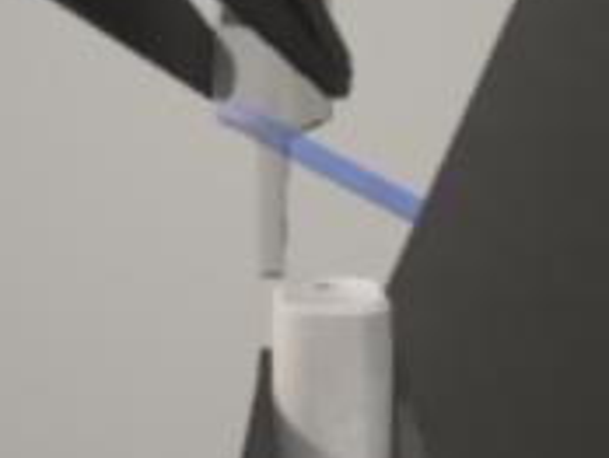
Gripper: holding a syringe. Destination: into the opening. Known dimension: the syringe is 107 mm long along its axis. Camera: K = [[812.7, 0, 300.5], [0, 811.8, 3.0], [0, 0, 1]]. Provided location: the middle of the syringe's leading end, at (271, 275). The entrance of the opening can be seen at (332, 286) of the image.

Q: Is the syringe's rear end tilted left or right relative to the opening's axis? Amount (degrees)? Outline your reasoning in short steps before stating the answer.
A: Tip at (271, 275)
30 mm back along its center line: (272, 82)
If it were straight, that would be at (272, 82)
The difference has a component of 0.1 px left
At about 6.2 px/mm, that's 0.1 / 6.2 = 0.0 mm
Its rear end leans asin(0.0 / 30) = 0° that way
Answer: 0°
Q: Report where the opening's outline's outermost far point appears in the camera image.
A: (331, 282)
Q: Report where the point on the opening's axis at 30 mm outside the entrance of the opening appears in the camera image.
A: (331, 85)
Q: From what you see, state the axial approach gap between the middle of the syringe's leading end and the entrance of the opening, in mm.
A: 0.7
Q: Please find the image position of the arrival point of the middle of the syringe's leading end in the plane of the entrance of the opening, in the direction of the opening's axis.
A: (271, 280)
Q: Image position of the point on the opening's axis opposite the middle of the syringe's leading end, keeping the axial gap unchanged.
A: (332, 281)
